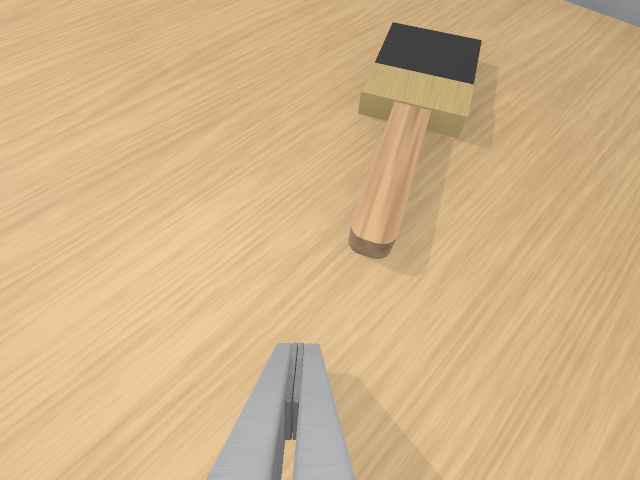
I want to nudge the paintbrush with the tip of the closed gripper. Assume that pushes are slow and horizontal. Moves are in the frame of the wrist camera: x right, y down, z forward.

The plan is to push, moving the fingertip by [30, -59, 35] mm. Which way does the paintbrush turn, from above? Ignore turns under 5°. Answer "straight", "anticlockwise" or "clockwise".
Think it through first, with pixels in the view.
The push goes from [298, 358] to [373, 191].
In the view, it goes mostly up.
The center of mass is at [413, 103].
The push's line passes through the center of mass.
Pushing up, through the center of mass, slides it with almost no turn.
Answer: straight
